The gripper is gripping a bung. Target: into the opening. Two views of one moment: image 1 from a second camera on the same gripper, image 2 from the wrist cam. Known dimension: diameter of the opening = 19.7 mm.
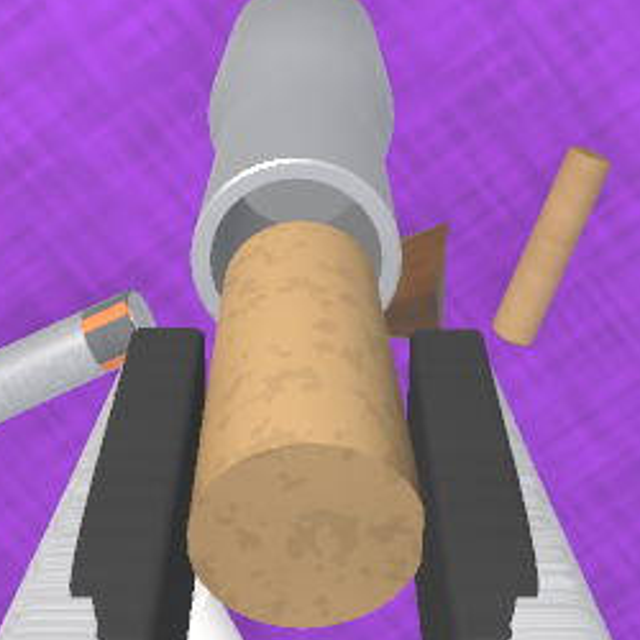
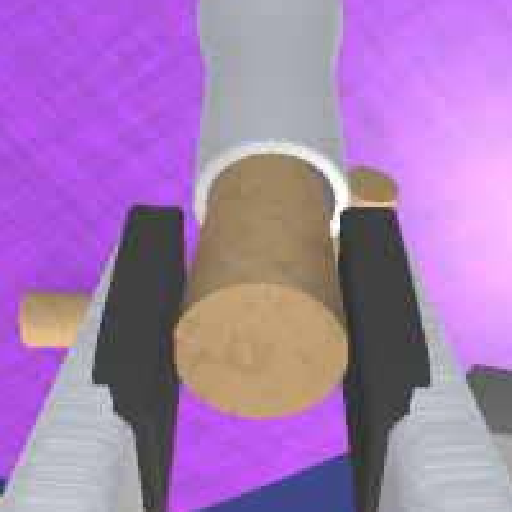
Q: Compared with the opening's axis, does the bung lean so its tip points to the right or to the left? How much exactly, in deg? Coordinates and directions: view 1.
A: 2° left
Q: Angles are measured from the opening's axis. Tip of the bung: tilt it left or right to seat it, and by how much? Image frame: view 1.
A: Right by 2°
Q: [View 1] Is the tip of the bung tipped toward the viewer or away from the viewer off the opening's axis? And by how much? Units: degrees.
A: 10° toward
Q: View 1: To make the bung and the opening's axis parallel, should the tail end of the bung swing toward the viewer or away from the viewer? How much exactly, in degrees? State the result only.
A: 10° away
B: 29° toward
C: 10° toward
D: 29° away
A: C
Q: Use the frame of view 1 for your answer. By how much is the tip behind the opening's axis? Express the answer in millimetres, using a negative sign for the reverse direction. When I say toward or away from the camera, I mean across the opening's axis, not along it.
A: 2
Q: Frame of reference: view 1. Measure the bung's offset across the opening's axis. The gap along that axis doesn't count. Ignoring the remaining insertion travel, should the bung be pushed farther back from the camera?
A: No.
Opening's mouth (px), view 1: (296,260)
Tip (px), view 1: (300,287)
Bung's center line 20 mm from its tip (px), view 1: (303,408)
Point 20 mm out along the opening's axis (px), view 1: (293,342)
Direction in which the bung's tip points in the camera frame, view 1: [-0.04, -0.36, 0.93]
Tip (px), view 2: (268,204)
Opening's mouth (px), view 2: (271,205)
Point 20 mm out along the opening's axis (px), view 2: (272,297)
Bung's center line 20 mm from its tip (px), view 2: (264,278)
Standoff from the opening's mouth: 3 mm
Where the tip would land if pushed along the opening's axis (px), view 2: (268,194)
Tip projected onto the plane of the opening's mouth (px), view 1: (300,278)
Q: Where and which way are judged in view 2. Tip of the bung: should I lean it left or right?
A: Left.
